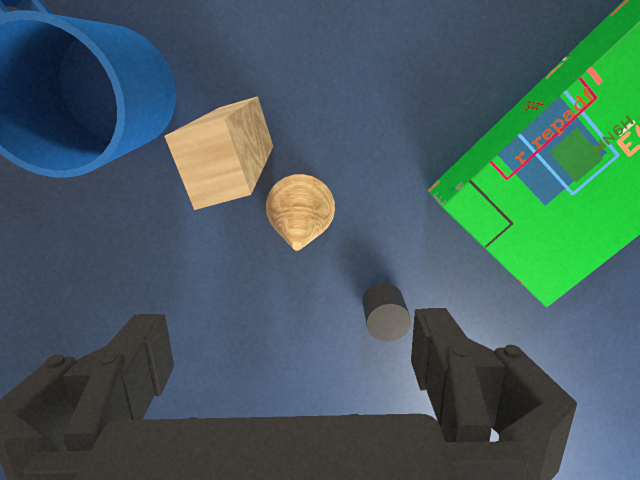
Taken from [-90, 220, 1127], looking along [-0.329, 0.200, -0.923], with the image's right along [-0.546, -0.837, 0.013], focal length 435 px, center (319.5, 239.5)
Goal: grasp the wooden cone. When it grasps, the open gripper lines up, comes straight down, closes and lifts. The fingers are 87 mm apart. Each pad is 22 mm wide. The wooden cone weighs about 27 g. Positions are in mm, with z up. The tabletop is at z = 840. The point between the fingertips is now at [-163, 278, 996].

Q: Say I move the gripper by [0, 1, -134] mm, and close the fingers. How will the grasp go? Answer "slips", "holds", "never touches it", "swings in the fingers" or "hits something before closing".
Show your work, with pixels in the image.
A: Open fingertips: [232, 215] and [367, 213]
Their height above the table: 22 mm
Way in: clear.
The fingers overlap it by 44 mm from their tips.
Width at the pads: 32 mm
Once gripped, the pads press on it about 20° from head-on.
Weight: about 27 g
Center of mass: [299, 217], 3 mm horizontally from the middle of where it's gripped
The pads can hold that.
Answer: holds
